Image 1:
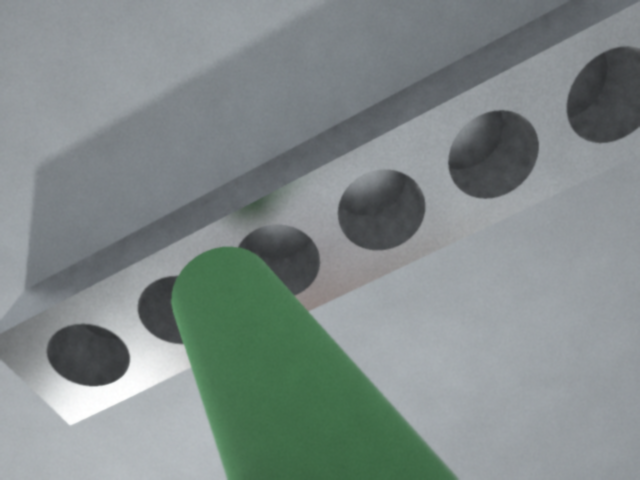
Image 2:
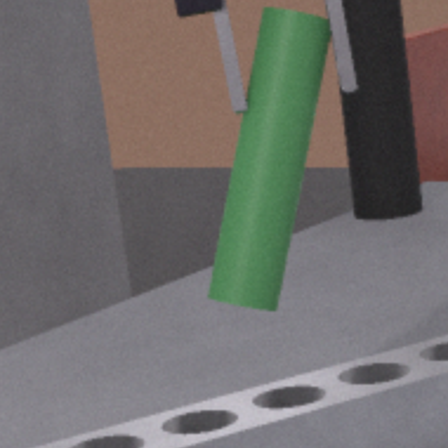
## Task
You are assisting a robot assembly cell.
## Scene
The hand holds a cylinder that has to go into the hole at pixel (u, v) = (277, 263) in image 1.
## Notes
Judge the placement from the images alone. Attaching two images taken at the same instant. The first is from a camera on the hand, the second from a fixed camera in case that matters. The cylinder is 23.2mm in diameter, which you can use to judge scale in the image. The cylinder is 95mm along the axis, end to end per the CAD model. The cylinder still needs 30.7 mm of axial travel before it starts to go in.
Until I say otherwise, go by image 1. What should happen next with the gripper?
Swing the cylinder's rear end 17° left and 12° to the far side, pivoting on its leading end. Move the cylinder 13 mm right and 8 mm to the far side. Then guide it straight in.
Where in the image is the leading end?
(224, 295)
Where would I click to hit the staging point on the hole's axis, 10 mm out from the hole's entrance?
(277, 281)
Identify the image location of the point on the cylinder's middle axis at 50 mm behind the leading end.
(302, 429)
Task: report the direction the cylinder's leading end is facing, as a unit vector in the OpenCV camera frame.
[-0.38, -0.28, 0.88]
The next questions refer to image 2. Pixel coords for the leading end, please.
(242, 304)
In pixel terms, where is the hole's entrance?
(289, 397)
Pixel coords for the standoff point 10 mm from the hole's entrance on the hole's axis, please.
(285, 367)
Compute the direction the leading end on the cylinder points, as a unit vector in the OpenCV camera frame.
[-0.19, 0.98, 0.09]
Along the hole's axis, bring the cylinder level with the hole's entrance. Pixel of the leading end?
(253, 393)
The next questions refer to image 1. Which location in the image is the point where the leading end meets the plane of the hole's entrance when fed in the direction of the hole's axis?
(234, 234)
